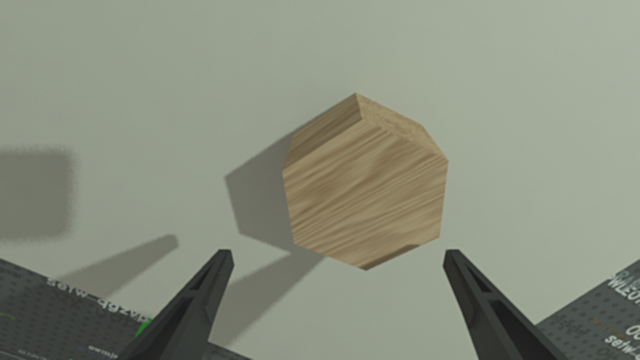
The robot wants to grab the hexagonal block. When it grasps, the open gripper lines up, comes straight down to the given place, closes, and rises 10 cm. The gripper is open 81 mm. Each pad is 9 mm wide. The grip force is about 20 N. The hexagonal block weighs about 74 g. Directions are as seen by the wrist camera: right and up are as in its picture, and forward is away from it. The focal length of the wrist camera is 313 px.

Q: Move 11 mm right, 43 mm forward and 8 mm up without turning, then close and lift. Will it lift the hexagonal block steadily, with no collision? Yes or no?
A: No

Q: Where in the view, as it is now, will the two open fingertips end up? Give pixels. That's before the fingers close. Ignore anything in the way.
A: (277, 221) and (433, 221)

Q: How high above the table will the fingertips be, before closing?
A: 9 mm

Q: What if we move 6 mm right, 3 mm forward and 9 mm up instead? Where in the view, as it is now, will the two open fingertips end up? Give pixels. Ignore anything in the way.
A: (250, 233) and (455, 233)

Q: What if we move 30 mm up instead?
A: (233, 180) and (443, 178)

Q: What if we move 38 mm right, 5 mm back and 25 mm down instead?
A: (331, 327) and (554, 330)
